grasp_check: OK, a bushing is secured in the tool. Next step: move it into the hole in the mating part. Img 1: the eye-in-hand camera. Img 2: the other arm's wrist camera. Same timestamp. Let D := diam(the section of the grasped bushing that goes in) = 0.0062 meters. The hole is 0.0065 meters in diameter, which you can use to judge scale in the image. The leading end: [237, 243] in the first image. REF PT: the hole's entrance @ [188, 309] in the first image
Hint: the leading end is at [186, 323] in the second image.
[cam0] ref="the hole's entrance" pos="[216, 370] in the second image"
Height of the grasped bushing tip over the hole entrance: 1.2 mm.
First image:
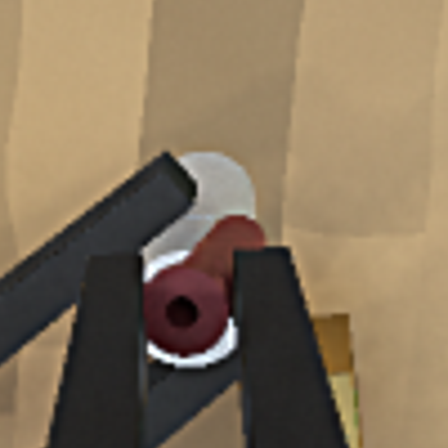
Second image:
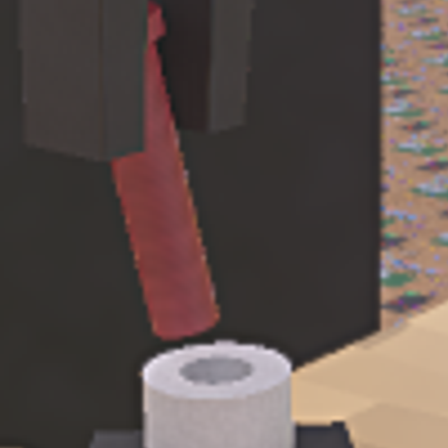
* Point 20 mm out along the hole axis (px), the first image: [178, 384]
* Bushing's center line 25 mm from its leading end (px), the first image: [189, 303]
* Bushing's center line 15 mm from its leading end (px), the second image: [148, 168]
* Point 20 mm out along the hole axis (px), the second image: [207, 143]
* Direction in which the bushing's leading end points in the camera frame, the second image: [0.25, 0.84, 0.48]
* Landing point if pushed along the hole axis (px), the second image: [186, 336]
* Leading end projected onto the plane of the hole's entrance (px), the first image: [237, 239]
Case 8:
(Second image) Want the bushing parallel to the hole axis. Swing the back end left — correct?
No
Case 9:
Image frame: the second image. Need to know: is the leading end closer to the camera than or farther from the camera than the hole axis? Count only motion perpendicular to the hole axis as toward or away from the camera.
Farther
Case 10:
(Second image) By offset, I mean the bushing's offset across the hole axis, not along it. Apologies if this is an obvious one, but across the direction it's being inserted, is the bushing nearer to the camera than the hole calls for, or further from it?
further
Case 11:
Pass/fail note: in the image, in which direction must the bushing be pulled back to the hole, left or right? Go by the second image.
Right
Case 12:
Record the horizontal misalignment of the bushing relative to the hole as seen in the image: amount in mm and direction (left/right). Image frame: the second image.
2.5 mm left
